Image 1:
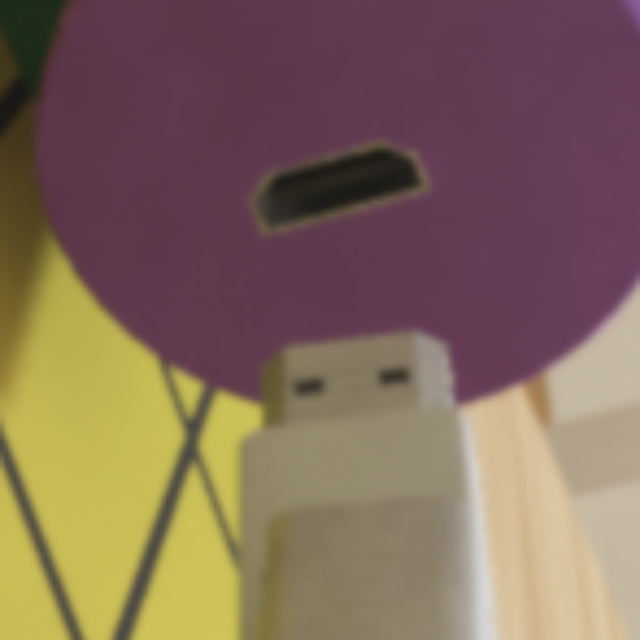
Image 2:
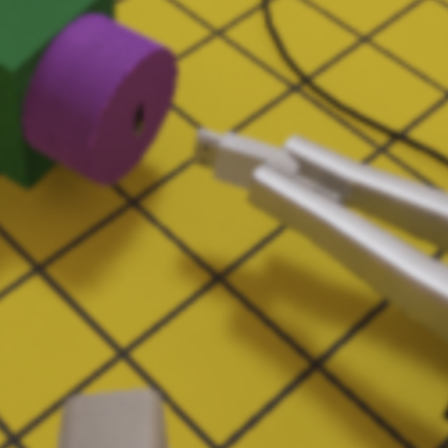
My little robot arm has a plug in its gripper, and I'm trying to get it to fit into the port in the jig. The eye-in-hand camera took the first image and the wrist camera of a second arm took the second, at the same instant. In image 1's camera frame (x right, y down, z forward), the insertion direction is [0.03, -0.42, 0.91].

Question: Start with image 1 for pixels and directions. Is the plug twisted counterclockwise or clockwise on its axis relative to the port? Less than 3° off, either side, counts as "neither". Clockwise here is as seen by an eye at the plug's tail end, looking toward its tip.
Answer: Clockwise
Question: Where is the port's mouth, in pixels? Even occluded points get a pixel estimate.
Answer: (335, 184)
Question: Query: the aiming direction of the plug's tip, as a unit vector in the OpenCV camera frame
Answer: [-0.05, -0.59, 0.81]
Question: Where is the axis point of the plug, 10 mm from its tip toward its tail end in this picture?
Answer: (359, 465)
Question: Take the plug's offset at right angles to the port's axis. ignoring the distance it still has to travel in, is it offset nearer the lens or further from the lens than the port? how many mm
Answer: nearer the lens, 1.5 mm
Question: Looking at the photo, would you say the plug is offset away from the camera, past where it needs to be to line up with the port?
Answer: No
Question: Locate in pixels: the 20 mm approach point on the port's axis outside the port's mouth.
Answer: (326, 326)
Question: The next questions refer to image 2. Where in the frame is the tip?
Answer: (195, 147)
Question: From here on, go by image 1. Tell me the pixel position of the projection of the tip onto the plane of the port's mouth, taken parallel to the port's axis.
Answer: (361, 171)
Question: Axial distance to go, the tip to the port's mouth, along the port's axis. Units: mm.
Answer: 25.6 mm
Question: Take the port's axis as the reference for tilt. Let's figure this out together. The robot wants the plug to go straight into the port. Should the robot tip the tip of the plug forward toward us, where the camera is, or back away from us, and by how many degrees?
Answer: Back away from us, 11 degrees.
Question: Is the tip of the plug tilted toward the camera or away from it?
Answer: toward
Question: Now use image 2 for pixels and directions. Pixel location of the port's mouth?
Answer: (138, 120)
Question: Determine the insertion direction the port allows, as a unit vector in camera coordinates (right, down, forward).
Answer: [-0.81, -0.46, 0.37]
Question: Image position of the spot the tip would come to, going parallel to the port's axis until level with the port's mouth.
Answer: (137, 116)
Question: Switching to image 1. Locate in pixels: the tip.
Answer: (353, 356)
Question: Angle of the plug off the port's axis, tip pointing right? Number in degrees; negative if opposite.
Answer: -5
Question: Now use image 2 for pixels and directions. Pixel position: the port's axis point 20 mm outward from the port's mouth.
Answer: (183, 144)
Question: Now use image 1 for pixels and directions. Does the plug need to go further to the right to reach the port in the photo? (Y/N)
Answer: N
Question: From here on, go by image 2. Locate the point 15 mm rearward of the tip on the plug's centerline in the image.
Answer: (235, 160)
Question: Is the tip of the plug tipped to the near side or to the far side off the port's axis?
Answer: Near side
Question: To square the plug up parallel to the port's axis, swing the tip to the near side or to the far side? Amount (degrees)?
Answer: 7° to the far side
